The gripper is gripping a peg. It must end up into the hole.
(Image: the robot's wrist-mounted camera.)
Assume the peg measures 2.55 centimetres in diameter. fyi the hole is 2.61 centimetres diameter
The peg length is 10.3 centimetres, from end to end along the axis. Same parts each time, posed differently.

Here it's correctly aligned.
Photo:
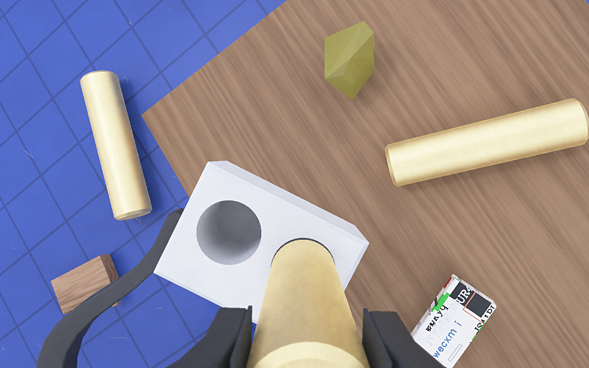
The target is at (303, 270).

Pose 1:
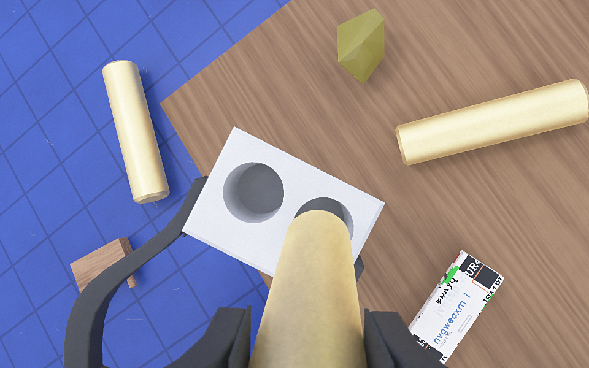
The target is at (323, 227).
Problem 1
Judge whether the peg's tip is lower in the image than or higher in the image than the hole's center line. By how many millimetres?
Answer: lower, 3 mm

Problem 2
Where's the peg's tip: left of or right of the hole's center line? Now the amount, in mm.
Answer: left, 3 mm

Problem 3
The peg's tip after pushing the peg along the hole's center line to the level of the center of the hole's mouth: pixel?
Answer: (316, 234)

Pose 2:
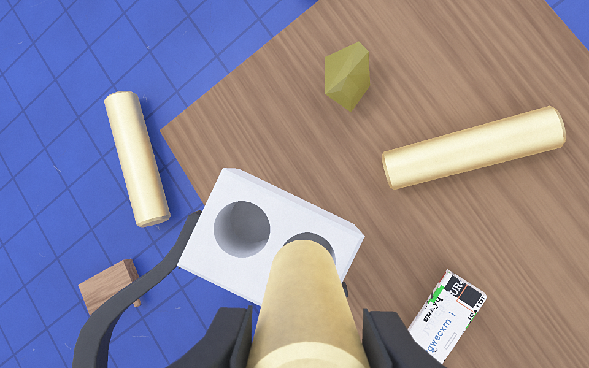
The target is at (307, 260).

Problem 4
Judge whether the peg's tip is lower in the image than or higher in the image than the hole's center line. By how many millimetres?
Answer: higher, 1 mm

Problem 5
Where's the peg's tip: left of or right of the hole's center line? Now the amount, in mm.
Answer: left, 2 mm

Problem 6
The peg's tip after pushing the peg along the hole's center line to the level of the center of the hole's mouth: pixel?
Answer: (303, 257)

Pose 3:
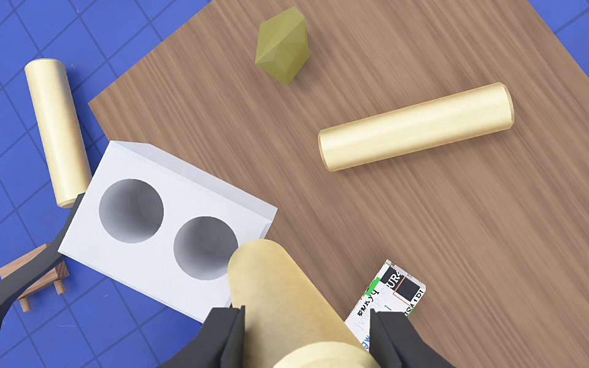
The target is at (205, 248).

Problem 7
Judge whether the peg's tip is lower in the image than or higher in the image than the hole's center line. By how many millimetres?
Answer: lower, 8 mm

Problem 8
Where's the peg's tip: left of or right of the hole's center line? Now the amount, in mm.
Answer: right, 22 mm

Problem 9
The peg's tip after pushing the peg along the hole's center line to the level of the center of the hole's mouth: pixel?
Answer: (260, 268)

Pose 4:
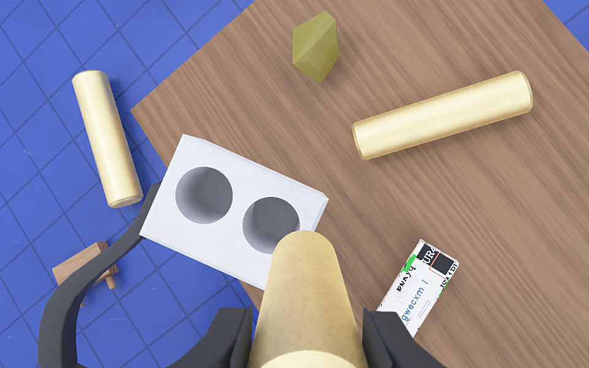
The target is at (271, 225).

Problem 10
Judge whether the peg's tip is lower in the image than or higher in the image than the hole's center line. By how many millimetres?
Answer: lower, 11 mm

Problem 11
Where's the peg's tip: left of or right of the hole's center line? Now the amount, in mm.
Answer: right, 15 mm

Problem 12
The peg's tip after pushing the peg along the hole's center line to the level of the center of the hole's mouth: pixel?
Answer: (303, 248)
